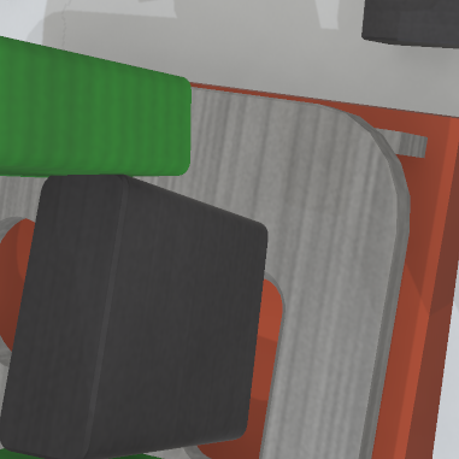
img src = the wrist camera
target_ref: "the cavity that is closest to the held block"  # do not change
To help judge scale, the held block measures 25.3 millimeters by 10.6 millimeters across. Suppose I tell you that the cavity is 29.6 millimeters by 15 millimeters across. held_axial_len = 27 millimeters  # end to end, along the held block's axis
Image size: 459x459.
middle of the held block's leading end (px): (221, 325)
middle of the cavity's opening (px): (222, 374)
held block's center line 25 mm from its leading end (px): (74, 310)
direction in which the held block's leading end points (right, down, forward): [0.42, 0.24, 0.88]
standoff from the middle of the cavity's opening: 14.5 mm
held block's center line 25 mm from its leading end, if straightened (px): (47, 359)
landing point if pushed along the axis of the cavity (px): (289, 311)
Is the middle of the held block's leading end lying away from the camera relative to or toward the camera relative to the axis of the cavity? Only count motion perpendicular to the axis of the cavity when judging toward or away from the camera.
toward
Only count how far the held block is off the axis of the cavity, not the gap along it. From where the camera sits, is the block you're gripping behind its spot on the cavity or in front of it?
In front
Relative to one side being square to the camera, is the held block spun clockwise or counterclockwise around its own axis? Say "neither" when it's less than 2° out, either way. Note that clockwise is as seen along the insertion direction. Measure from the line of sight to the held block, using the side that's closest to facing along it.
neither
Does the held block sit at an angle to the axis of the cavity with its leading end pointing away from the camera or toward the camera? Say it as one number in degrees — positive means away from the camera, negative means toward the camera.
9
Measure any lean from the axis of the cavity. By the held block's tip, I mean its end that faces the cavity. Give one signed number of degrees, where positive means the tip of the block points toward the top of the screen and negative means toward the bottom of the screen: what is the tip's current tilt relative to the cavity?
-9
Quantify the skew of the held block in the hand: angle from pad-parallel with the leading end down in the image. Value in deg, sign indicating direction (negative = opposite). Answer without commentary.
11
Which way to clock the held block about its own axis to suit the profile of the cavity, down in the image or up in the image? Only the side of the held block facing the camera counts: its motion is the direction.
down
